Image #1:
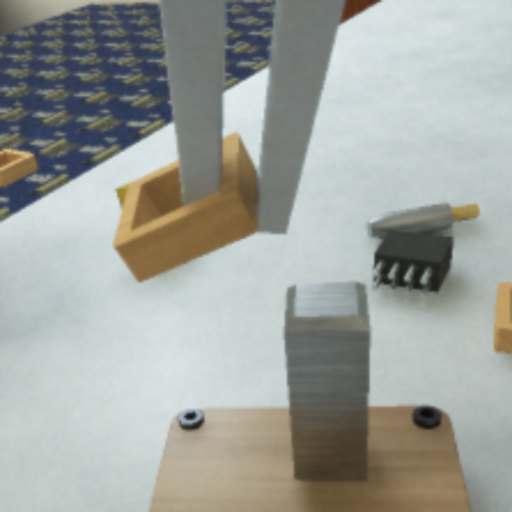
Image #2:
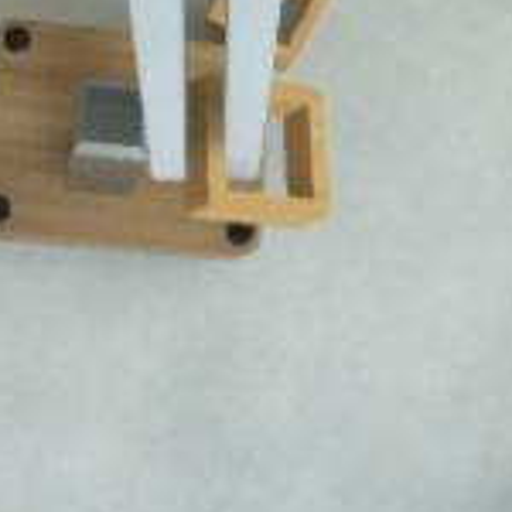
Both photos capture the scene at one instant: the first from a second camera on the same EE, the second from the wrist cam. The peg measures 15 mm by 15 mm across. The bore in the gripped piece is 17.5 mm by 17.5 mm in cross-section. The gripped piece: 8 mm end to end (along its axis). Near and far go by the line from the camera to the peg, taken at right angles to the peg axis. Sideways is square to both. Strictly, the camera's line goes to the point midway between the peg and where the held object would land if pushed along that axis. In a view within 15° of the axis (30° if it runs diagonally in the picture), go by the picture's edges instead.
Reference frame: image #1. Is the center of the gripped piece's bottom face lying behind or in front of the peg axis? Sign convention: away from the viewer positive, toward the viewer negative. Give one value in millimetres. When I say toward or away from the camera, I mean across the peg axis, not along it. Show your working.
Image #1: leading end at (199, 224), peg at (326, 298)
Image #2: leading end at (243, 157), peg at (114, 116)
Let g be the gap along the axis, d the offset away from image #1's camera, and s the offset to the right in image #1
s ≈ -21.9 mm
In image #1 it looks 14.9 mm out along the axis: 0.84 g + 0.54 d + 0.06 s = 14.9
In image #2 it looks -0.4 mm out along the axis: 0.26 g - 0.92 d - 0.29 s = -0.4
Solving: g = 12.3 mm, d = 10.8 mm
=> 10.8
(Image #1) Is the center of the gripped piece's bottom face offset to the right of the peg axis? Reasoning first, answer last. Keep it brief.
Leading end at (199, 224), peg at (326, 298)
Gap along the axis ≈ 12.3 mm
Pushed straight on, it lands at (208, 280)
Its miss has a component of 115.6 px to the left
Scale that way ≈ 5.28 px/mm
Offset = 115.6 / 5.28 = 21.9 mm
=> No
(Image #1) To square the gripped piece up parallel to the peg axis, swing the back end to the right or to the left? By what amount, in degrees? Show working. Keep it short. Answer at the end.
Leading end at (199, 224)
10 mm back along its center line: (173, 179)
If it were straight, that would be at (191, 172)
The difference has a component of 18.9 px to the left
At about 5.6 px/mm, that's 18.9 / 5.6 = 3.4 mm
Its back end leans asin(3.4 / 10) = 20° that way, so its leading end points to the right
=> Right, 20 degrees
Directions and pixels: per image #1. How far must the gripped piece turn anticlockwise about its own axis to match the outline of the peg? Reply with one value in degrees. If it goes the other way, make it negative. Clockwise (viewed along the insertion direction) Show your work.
Across its leading end, its midline runs from (144, 248) to (258, 198)
Matched to the peg, that would run from (144, 246) to (258, 200)
So it's rolled about 4° anticlockwise
=> -4
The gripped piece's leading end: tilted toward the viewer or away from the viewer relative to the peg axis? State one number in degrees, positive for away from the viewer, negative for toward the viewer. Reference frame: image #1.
3
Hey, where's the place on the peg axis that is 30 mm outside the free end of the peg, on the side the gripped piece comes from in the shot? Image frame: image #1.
(321, 134)
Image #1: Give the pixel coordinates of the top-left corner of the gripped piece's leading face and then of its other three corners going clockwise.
(150, 217), (257, 168), (259, 233), (136, 284)
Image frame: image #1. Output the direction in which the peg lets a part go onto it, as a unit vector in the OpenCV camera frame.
[0.13, 0.78, 0.62]
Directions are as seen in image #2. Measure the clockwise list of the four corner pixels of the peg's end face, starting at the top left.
(87, 85), (145, 91), (141, 147), (82, 141)
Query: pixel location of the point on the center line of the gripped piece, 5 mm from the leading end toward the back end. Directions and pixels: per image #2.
(258, 150)
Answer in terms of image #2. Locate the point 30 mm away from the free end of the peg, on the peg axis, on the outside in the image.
(128, 69)
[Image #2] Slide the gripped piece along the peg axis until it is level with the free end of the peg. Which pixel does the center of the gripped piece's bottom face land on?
(230, 171)
